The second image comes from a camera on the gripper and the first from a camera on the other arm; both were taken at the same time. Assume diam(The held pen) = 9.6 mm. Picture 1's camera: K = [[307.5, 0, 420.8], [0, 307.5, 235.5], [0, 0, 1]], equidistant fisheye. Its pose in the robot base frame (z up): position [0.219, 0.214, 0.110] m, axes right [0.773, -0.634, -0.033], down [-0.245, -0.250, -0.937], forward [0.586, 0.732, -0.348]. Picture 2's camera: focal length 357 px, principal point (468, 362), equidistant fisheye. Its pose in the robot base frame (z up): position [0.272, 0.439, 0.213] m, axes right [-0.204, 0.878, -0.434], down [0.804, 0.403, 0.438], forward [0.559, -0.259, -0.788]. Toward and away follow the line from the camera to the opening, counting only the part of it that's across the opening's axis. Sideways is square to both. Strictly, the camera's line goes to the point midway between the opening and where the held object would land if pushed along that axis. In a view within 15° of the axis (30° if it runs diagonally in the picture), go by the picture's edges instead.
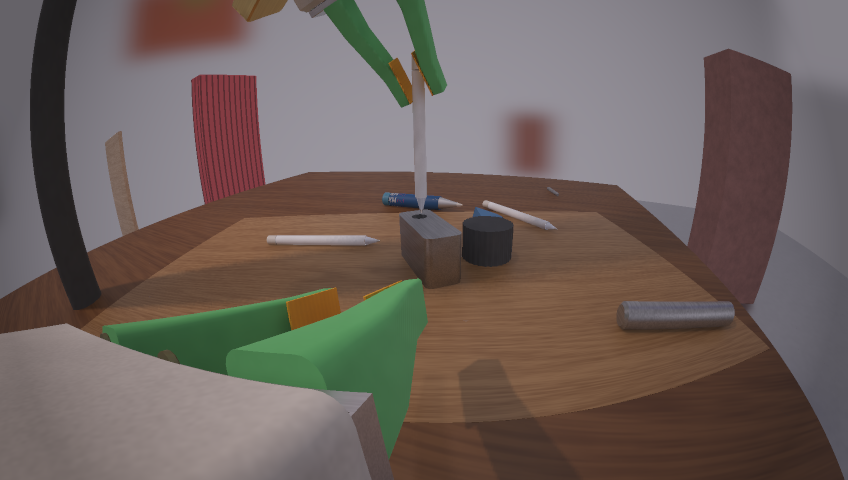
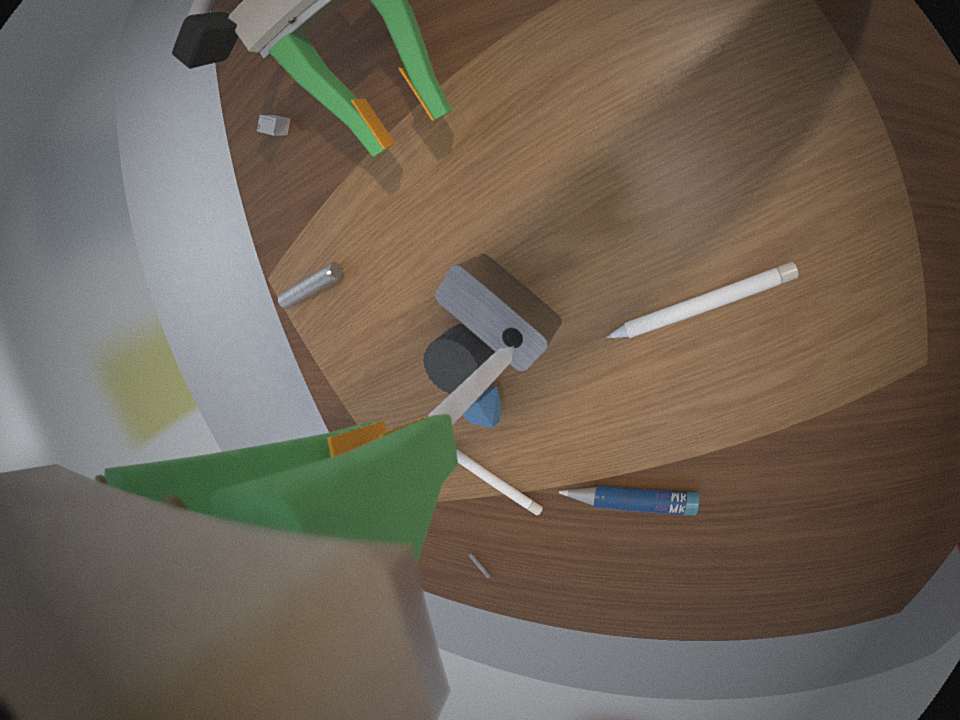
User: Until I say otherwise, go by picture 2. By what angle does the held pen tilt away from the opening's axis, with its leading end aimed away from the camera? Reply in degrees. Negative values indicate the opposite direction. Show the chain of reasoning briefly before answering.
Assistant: If it were straight, the held pen would be seen about 31° from end-on
It's seen about 31° from end-on
Its back end leans 31 - 31 = 0°
Answer: 0

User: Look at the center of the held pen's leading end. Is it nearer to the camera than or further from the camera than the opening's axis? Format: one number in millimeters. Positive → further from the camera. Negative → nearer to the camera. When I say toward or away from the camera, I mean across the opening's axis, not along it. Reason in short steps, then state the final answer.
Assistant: Picture 2: leading end at (513, 347), opening at (512, 338)
Picture 1: leading end at (421, 213), opening at (419, 216)
Let g be the gap along the axis, d the offset away from picture 2's camera, and s the offset to the right in picture 2
s ≈ 3.7 mm
In picture 2 it looks 3.5 mm out along the axis: 0.51 g + 0.86 d - 0.02 s = 3.5
In picture 1 it looks 2.8 mm out along the axis: 0.96 g + 0.09 d + 0.27 s = 2.8
Solving: g = 1.6 mm, d = 3.2 mm
Answer: 3.2

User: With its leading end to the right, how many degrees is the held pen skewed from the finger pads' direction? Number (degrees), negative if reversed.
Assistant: 18

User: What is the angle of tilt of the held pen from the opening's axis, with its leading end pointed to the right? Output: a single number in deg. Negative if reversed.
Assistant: 3
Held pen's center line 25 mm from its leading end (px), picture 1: (420, 183)
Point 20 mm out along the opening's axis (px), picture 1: (418, 192)
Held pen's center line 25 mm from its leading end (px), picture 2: (495, 364)
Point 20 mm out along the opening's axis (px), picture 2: (499, 352)
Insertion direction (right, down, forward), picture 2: [0.43, -0.44, 0.79]
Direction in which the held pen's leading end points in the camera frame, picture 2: [0.47, -0.40, 0.79]
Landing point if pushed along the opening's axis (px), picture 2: (514, 345)
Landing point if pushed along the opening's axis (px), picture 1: (421, 214)

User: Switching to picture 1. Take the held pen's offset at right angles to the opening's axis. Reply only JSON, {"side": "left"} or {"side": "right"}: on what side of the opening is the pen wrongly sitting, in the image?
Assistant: {"side": "right"}

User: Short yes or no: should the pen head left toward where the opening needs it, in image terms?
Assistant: Yes
